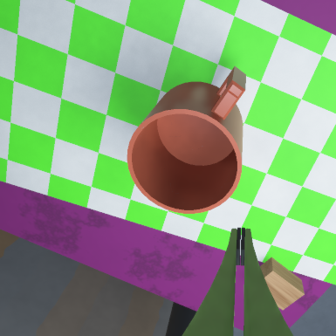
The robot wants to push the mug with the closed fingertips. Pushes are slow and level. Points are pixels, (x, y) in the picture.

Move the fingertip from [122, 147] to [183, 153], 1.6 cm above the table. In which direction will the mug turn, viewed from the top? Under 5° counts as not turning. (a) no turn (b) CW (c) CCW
c
